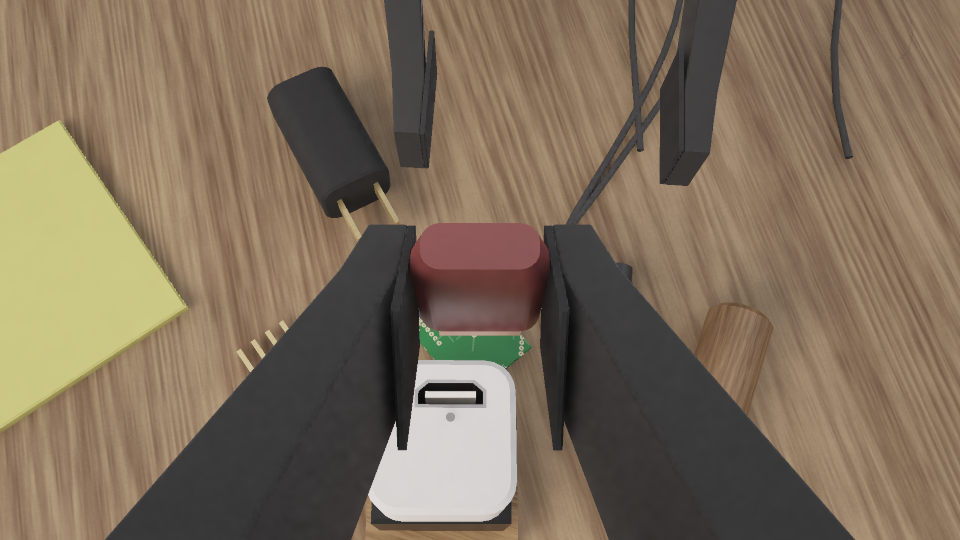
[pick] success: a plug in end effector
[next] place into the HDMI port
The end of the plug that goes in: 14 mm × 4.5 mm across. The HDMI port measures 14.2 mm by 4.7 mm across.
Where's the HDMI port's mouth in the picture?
(450, 393)
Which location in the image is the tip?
(479, 323)
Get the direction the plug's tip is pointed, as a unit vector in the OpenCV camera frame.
[0.00, 0.35, 0.94]
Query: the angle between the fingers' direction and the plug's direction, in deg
45°
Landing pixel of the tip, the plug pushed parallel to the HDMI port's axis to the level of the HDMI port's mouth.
(472, 376)
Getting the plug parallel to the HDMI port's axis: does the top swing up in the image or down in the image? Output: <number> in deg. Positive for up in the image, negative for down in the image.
0
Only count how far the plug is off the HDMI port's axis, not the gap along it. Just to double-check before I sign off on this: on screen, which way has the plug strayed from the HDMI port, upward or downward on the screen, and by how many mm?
Upward, 4 mm
